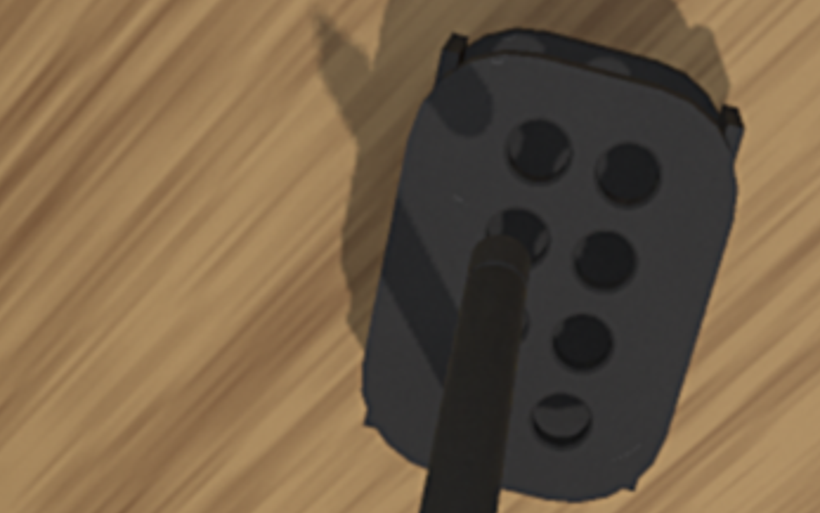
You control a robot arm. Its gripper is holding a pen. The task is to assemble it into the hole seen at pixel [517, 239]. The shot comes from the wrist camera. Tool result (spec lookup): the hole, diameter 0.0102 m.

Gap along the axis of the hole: 28.1 mm
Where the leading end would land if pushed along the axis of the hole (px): (513, 208)
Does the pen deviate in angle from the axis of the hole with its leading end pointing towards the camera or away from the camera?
Towards
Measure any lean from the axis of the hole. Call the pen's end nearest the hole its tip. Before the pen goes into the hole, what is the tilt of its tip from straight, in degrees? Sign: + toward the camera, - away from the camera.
+10°
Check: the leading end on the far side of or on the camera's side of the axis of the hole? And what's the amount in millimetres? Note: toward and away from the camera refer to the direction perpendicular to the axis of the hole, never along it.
Camera's side, 5.1 mm
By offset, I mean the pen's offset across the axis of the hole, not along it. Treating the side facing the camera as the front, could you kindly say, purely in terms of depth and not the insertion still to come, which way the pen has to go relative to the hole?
Toward the back
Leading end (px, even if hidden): (501, 259)
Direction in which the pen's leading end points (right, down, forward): [0.05, -0.59, 0.81]
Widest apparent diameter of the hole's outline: 61 px
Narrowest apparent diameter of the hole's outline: 59 px
